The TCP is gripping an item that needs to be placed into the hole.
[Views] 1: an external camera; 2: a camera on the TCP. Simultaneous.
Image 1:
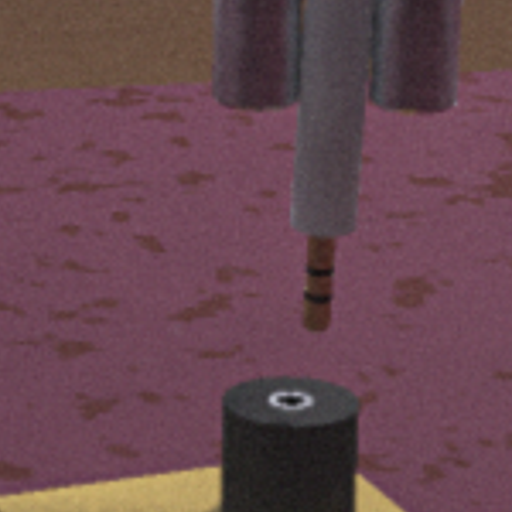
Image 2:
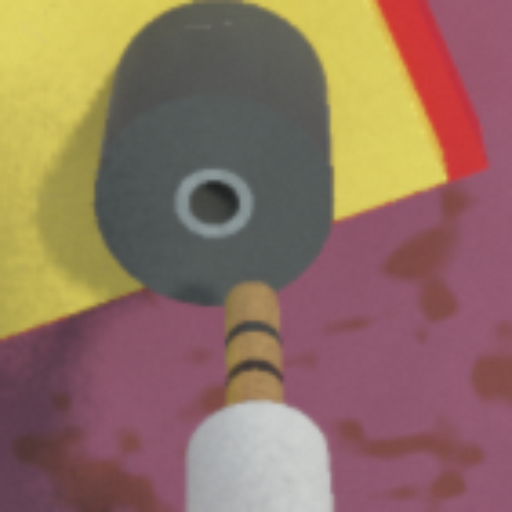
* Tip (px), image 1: [315, 328]
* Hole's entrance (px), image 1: [290, 400]
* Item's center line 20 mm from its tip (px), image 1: [326, 179]
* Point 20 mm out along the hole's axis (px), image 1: [294, 249]
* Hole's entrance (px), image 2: [213, 202]
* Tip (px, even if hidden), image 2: [251, 298]
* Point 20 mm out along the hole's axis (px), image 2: [202, 389]
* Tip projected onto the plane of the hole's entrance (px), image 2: [253, 213]
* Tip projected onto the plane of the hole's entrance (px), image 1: [313, 403]
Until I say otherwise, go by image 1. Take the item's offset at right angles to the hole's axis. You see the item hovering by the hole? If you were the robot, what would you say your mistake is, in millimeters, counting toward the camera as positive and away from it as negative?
+1 mm
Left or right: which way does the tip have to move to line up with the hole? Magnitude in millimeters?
Left, 3 mm
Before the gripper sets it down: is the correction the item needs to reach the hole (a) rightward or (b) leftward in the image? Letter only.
b
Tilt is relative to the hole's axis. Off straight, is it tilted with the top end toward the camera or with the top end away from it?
Top toward
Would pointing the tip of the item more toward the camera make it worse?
No
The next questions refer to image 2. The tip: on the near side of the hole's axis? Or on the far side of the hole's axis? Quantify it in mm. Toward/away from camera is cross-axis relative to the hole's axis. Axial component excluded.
Far side, 1 mm
